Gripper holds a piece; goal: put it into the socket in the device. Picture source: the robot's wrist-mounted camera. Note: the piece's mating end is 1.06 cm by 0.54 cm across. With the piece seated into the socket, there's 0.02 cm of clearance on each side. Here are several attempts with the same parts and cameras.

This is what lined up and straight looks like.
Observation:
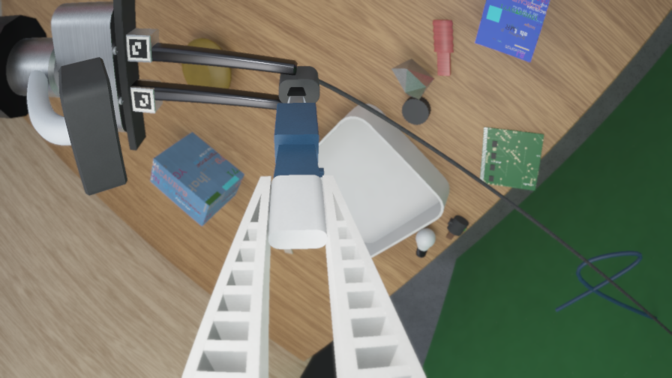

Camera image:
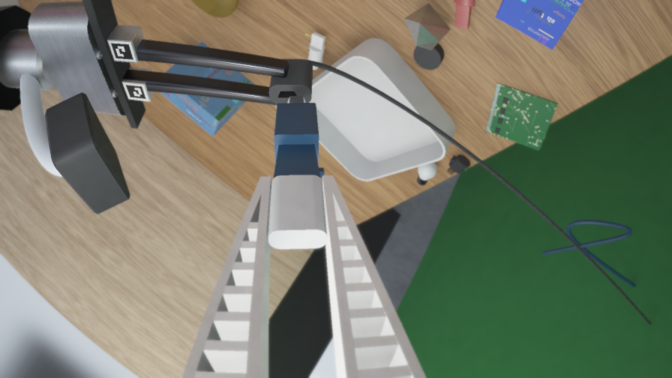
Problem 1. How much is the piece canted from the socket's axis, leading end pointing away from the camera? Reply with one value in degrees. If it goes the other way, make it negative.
22
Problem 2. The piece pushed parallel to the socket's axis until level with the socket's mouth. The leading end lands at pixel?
(297,94)
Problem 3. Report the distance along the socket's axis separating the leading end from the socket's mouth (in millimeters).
4.0

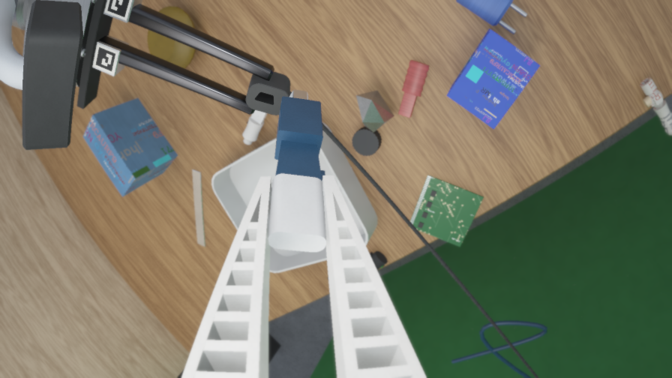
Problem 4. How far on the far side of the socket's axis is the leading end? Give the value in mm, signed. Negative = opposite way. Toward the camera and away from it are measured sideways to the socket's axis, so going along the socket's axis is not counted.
-3.8
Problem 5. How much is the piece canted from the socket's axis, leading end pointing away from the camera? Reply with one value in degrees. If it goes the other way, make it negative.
-2
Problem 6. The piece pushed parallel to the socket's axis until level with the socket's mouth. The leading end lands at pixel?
(299,94)
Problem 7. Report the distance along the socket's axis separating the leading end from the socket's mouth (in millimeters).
0.3

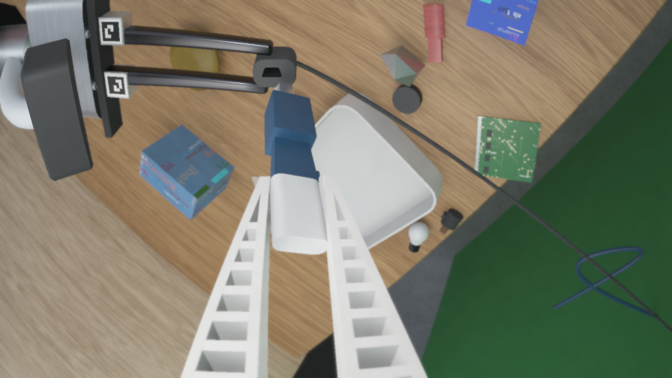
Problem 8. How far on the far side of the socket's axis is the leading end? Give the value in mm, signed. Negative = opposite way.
5.2
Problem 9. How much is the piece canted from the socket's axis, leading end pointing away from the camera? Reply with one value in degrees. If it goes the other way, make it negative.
-5
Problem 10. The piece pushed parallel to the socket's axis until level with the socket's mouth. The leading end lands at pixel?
(285,82)
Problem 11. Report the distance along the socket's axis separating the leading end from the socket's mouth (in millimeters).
6.4

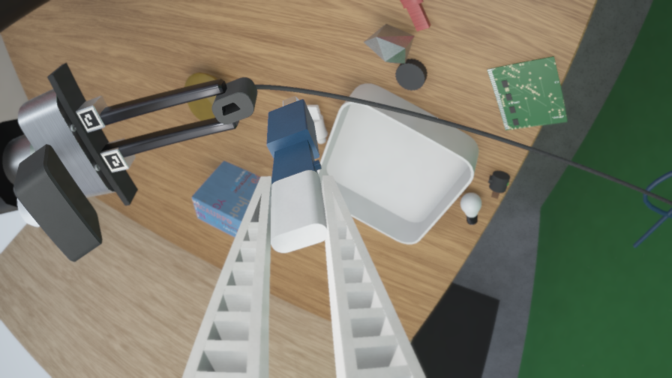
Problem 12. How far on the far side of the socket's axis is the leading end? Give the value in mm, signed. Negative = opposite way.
-11.0
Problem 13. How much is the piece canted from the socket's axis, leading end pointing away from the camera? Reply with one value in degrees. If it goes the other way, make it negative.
1
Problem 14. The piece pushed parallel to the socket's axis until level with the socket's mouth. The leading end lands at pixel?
(290,100)
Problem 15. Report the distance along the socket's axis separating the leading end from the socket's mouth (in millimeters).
1.2

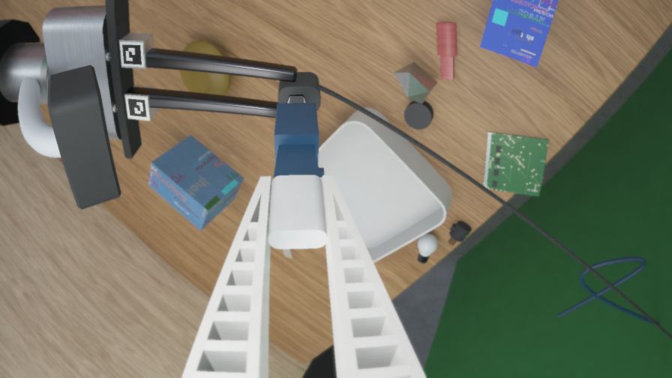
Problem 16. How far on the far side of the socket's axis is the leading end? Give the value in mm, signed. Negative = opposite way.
0.0
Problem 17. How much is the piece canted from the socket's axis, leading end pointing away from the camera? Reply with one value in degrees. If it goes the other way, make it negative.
0
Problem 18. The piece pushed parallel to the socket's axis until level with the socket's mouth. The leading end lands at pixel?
(296,99)
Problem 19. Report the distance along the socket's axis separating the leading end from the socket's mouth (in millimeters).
0.9

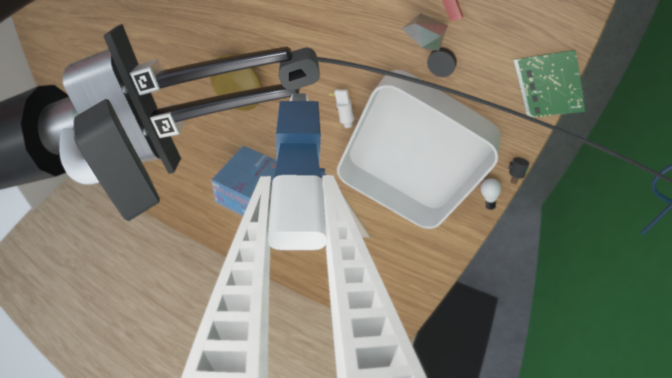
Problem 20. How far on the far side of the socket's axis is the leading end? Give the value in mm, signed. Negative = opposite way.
5.1
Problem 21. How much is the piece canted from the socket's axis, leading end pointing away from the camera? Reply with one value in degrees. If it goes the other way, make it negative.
-1
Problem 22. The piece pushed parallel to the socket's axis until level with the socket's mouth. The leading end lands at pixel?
(299,82)
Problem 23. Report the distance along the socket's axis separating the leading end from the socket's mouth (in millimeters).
19.6
